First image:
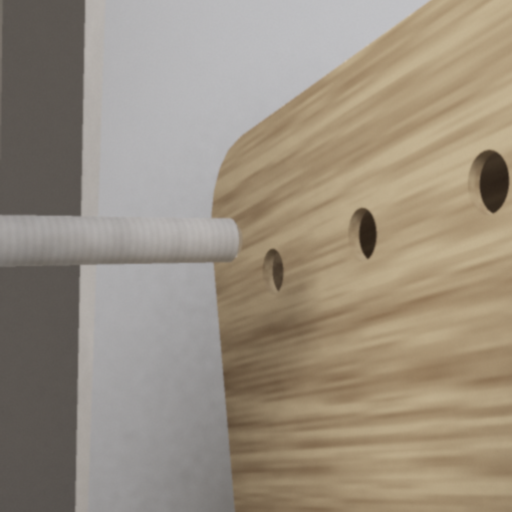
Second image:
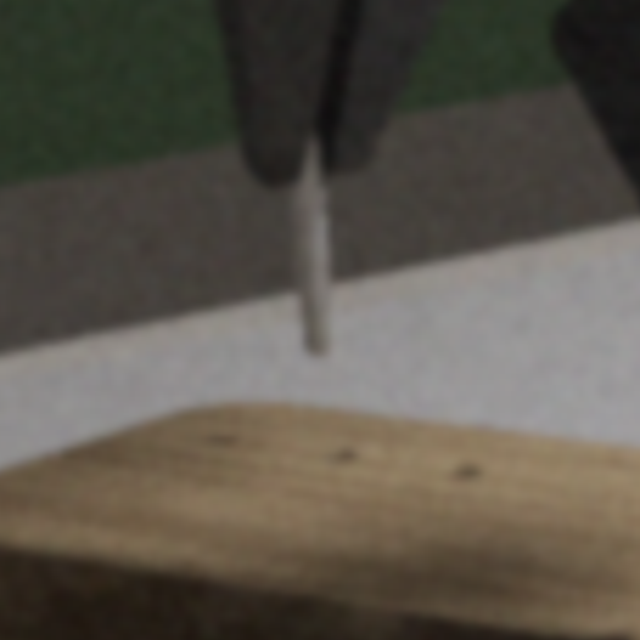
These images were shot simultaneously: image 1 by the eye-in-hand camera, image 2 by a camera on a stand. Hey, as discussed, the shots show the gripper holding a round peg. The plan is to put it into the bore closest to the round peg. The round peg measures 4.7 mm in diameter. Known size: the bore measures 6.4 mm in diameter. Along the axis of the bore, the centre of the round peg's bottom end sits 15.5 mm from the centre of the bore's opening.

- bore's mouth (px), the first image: [362, 234]
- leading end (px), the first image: [236, 240]
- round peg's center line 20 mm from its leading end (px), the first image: [31, 240]
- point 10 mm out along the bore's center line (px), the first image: [284, 234]
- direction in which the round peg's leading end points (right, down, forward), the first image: [0.77, 0.00, 0.63]
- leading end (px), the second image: [321, 353]
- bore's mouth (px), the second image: [336, 457]
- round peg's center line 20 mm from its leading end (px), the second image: [307, 215]
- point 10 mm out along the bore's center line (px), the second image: [330, 389]
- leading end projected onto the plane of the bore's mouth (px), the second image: [332, 457]
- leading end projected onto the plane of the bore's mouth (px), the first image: [361, 240]
